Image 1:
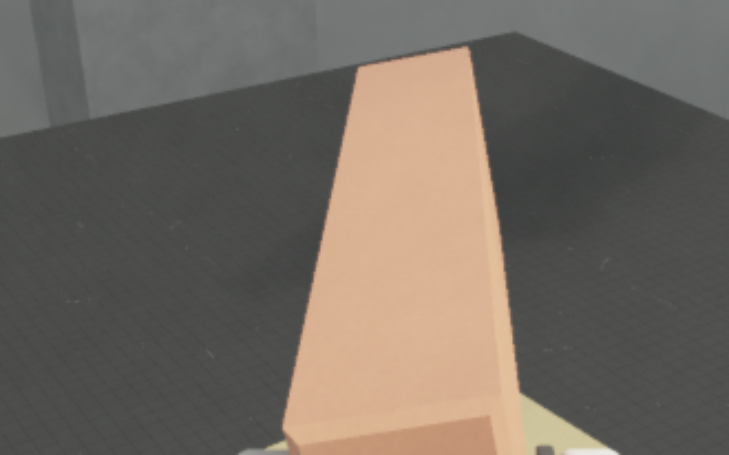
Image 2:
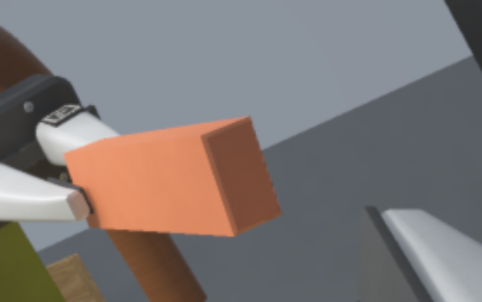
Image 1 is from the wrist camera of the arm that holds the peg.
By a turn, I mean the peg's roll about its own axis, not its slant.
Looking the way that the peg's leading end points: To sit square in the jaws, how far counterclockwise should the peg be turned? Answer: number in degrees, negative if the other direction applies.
-11
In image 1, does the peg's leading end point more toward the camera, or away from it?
Away
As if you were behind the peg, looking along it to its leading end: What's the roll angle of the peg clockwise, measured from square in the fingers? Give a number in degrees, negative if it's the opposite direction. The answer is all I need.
-11
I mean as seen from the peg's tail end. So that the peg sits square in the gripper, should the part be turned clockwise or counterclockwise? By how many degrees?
Clockwise, 11°
